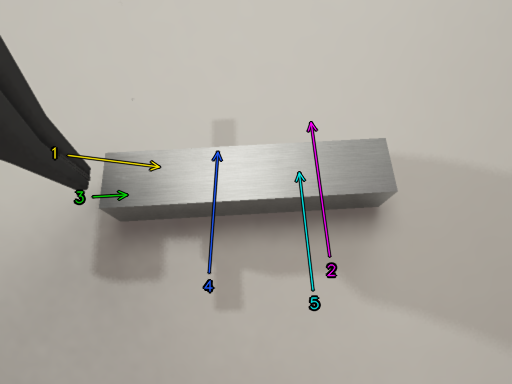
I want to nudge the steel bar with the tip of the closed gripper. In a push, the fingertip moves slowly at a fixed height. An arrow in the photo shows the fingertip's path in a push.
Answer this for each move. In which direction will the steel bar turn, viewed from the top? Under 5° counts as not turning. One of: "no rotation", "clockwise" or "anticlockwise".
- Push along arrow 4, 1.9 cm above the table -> clockwise
